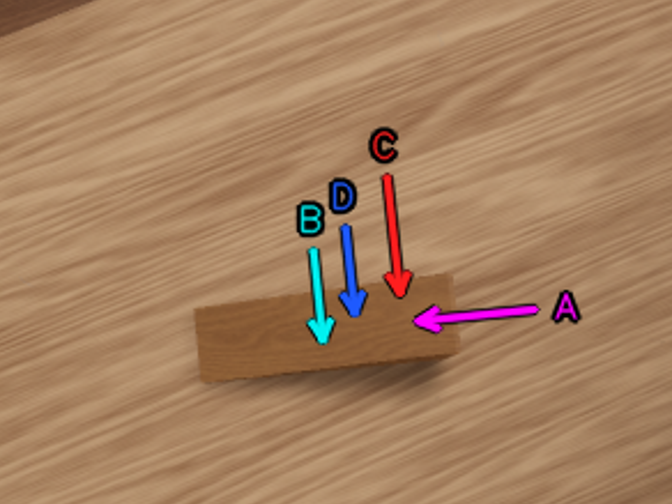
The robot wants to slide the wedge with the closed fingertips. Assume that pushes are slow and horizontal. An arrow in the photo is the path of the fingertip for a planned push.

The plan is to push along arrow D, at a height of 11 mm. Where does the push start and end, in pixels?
From (345, 228) to (354, 312)

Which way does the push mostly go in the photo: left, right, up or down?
down

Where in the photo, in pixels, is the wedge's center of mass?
(355, 327)

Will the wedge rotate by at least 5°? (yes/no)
no
